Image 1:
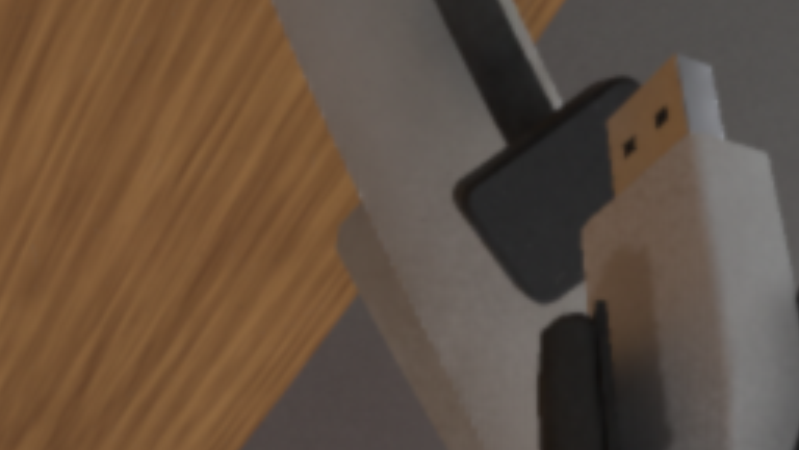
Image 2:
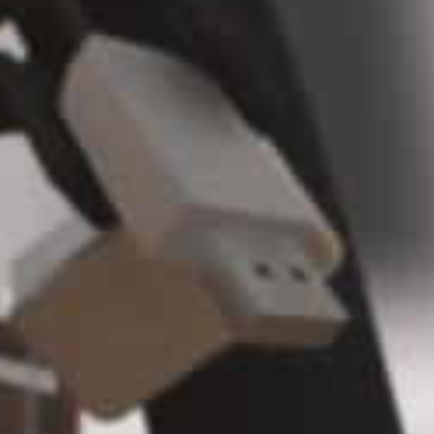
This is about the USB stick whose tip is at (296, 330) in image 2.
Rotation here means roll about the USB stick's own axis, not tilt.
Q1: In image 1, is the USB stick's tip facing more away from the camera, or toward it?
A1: away
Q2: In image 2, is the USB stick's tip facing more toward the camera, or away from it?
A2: toward
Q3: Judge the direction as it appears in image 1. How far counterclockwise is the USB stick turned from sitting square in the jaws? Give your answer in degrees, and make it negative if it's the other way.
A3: -30
